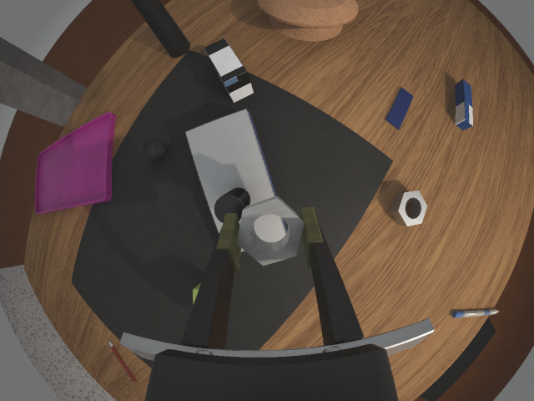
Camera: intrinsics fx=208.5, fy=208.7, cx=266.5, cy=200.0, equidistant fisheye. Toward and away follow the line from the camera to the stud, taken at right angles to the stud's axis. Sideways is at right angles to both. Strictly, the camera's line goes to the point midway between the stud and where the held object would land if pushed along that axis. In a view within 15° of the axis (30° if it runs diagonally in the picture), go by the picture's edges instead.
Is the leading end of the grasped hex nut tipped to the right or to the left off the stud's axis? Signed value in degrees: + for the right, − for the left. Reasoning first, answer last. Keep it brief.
Leading end at (270, 226)
10 mm back along its center line: (270, 230)
If it were straight, that would be at (270, 231)
The difference has a component of 0.8 px to the left
At about 1.82 px/mm, that's 0.8 / 1.82 = 0.4 mm
Its back end leans asin(0.4 / 10) = 2° that way, so its leading end points to the right
So: 2

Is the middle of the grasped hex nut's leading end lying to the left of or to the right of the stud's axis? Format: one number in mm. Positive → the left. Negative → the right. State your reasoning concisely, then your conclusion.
Leading end at (270, 226), stud at (228, 210)
Gap along the axis ≈ 6.8 mm
Pushed straight on, it lands at (271, 223)
Its miss has a component of 44.2 px to the right
Scale that way ≈ 1.61 px/mm
Offset = 44.2 / 1.61 = 27.5 mm
So: -27.5

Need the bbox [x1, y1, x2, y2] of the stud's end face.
[214, 195, 242, 223]

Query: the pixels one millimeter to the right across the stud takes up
1.6

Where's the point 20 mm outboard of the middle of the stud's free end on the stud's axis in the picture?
(220, 218)

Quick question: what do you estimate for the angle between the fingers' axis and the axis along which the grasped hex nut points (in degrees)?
27°

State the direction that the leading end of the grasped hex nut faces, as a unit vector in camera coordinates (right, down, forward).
[0.05, -0.10, 0.99]

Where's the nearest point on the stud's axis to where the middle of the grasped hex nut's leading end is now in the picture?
(226, 212)
